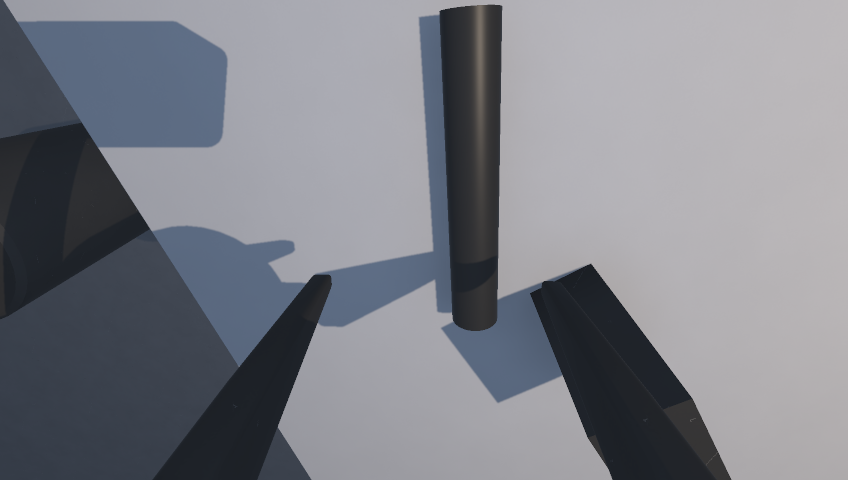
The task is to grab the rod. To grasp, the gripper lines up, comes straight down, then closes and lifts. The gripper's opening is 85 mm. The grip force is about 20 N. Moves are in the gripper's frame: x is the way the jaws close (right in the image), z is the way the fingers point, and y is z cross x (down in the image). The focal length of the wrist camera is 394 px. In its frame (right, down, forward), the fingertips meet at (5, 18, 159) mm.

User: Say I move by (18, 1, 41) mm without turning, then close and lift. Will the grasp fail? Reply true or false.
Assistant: false
